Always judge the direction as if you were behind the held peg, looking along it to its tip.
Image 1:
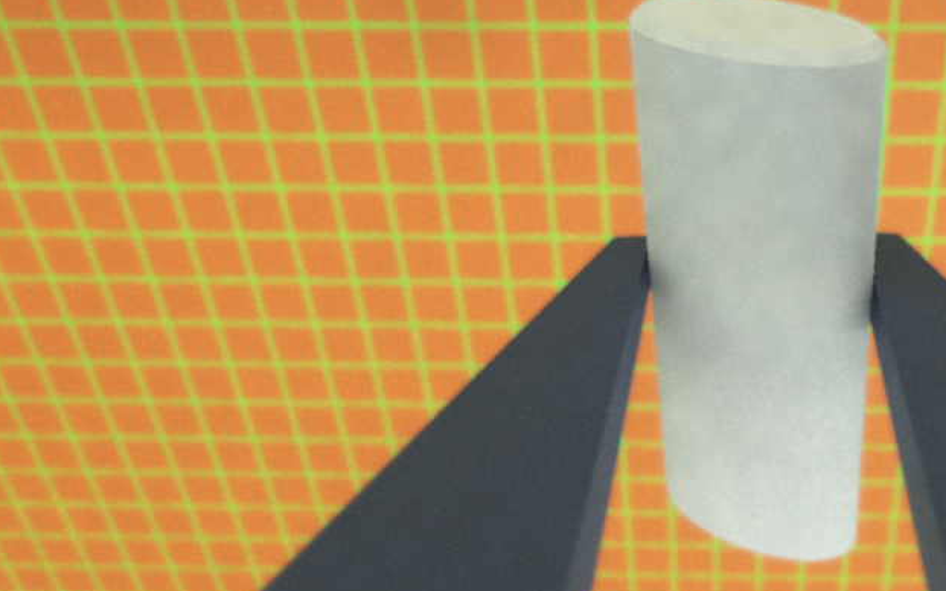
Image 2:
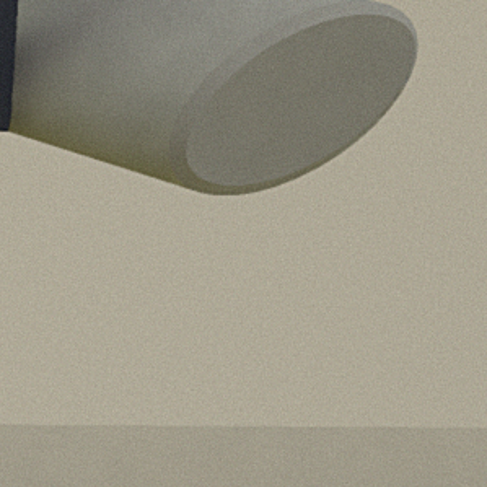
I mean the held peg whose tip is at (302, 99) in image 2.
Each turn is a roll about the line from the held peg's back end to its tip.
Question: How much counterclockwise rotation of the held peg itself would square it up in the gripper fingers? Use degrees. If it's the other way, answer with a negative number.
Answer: 30

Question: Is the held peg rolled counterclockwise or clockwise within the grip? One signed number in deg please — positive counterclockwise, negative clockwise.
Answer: -30
